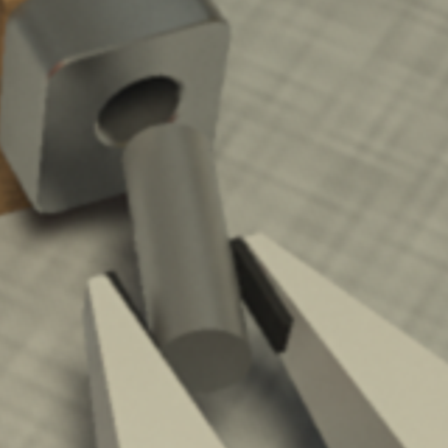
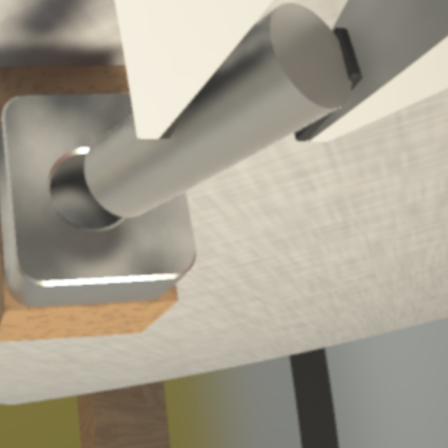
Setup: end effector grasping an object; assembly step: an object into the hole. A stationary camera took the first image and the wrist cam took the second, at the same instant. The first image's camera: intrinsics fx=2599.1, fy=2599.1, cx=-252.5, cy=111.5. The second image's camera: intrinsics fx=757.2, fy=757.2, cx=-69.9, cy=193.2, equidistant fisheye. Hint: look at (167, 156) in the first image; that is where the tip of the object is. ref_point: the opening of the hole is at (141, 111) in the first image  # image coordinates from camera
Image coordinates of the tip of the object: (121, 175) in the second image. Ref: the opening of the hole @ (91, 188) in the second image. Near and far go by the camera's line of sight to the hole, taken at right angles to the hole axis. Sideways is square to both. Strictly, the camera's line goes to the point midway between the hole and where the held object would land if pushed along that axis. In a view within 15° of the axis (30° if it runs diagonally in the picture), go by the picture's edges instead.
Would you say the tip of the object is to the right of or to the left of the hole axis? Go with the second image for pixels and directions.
right

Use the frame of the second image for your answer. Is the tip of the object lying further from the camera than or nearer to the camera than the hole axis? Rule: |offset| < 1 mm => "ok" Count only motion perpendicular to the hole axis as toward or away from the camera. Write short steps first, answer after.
The second image: leading end at (121, 175), hole at (91, 188)
The first image: leading end at (167, 156), hole at (141, 111)
Let g be the gap along the axis, d the offset away from the second image's camera, and s the offset to the right in the second image
s ≈ 4.0 mm
In the second image it looks 4.6 mm out along the axis: 0.45 g + 0.89 d - 0.03 s = 4.6
In the first image it looks 9.2 mm out along the axis: 0.81 g + 0.31 d - 0.5 s = 9.2
Solving: g = 14.6 mm, d = -2.1 mm
So: nearer

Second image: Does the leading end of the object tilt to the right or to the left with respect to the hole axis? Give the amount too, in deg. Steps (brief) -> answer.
Leading end at (121, 175)
30 mm back along its center line: (225, 110)
If it were straight, that would be at (166, 91)
The difference has a component of 62.7 px to the right
At about 6.6 px/mm, that's 62.7 / 6.6 = 9.5 mm
Its rear end leans asin(9.5 / 30) = 18° that way, so its leading end points to the left
So: 18 degrees left
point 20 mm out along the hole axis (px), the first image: (189, 188)
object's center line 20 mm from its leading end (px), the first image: (181, 235)
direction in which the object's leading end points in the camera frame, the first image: [0.00, -0.68, 0.74]
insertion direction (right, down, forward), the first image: [-0.33, -0.68, 0.65]
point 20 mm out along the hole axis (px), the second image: (113, 143)
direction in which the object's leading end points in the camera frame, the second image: [-0.33, 0.31, 0.89]
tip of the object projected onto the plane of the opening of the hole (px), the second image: (104, 206)
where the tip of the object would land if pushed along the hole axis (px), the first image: (131, 100)
